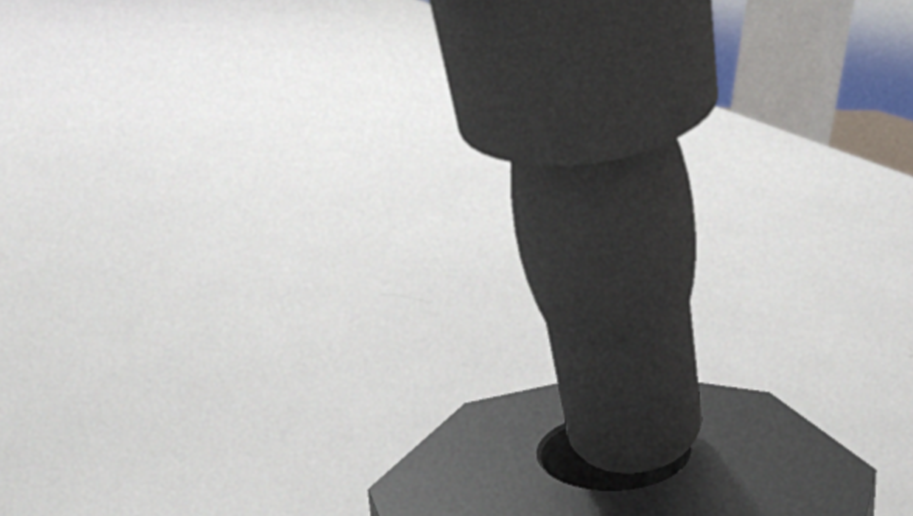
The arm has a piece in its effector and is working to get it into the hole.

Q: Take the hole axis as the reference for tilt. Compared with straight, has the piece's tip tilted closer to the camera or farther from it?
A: Farther from the camera.

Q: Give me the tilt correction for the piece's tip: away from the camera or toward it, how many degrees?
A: Toward the camera, 14°

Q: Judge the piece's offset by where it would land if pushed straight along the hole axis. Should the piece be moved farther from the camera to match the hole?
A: No

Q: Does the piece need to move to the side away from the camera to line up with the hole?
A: No

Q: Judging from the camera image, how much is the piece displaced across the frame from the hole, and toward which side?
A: 2 mm toward the right

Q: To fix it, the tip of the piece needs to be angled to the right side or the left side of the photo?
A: It needs to be angled to the left side.

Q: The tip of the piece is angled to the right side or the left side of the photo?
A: It is angled to the right side.

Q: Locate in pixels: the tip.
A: (634, 426)

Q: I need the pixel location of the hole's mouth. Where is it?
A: (613, 449)

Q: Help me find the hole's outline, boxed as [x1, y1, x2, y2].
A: [540, 414, 686, 488]

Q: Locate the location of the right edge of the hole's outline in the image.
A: (686, 447)

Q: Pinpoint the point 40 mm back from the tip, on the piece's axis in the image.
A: (581, 64)

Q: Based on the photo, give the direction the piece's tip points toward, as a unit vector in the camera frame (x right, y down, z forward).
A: [0.12, 0.85, 0.51]

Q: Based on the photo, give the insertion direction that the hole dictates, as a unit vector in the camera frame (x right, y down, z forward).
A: [0.02, 0.96, 0.29]

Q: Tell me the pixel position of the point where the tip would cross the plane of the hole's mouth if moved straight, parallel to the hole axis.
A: (635, 442)
